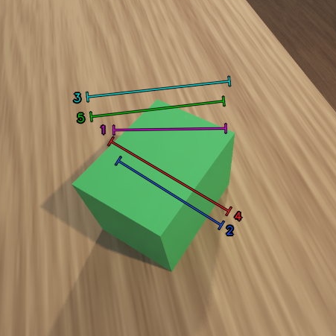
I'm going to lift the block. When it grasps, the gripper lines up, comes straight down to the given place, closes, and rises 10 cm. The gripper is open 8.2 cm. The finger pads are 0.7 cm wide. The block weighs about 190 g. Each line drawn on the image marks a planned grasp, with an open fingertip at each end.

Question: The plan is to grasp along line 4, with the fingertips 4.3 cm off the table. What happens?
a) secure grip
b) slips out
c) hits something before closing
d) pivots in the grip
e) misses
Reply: a
